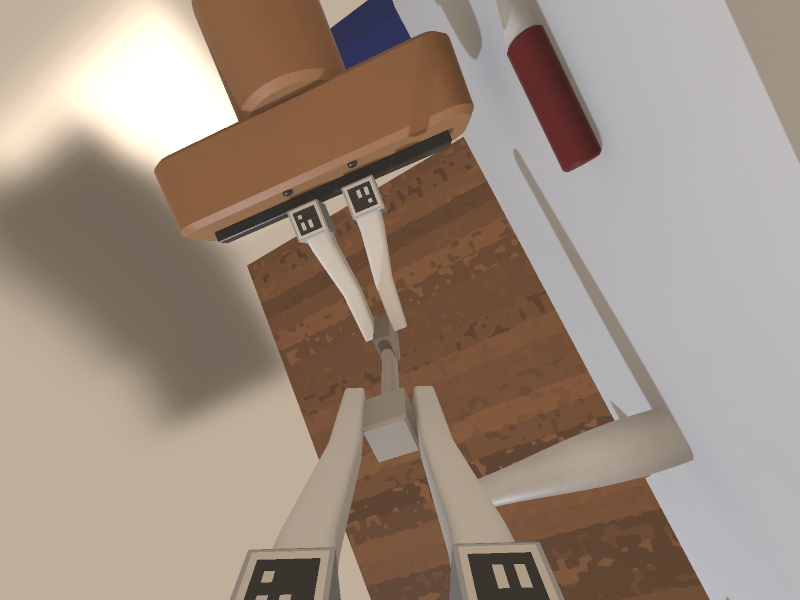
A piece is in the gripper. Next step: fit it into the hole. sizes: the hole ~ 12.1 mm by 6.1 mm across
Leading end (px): (389, 358)
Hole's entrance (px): (386, 350)
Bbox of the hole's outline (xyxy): [378, 339, 395, 360]
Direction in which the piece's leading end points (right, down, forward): [0.00, -0.37, 0.93]
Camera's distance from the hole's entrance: 17.0 cm
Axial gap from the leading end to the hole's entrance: 10.3 mm
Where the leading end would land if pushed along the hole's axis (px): (389, 347)
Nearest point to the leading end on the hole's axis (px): (386, 361)
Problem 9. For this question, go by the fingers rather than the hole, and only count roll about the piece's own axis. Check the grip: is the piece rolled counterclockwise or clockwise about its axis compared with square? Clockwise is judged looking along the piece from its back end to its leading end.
Counterclockwise
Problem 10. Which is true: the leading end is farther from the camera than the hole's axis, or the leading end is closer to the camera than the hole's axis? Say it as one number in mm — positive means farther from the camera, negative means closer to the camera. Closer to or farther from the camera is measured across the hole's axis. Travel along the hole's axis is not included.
-1.3
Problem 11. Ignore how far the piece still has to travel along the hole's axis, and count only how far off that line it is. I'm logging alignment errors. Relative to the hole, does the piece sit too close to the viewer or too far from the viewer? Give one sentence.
It sits too close to the viewer.
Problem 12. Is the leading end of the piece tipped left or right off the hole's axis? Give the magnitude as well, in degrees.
0 deg
